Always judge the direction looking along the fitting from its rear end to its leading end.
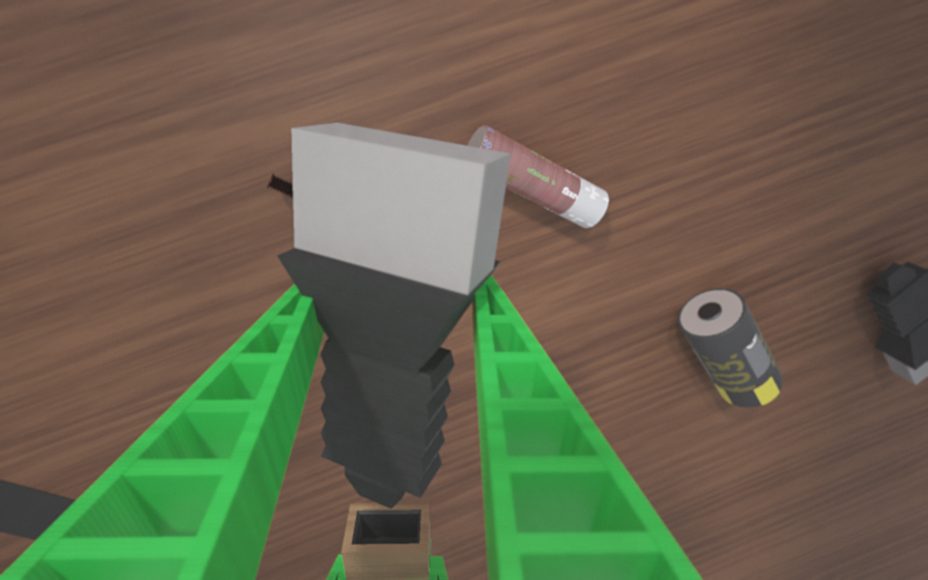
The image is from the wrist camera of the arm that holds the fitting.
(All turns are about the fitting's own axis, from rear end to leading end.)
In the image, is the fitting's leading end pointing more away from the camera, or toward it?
Away
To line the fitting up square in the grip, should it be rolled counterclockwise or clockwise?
Counterclockwise
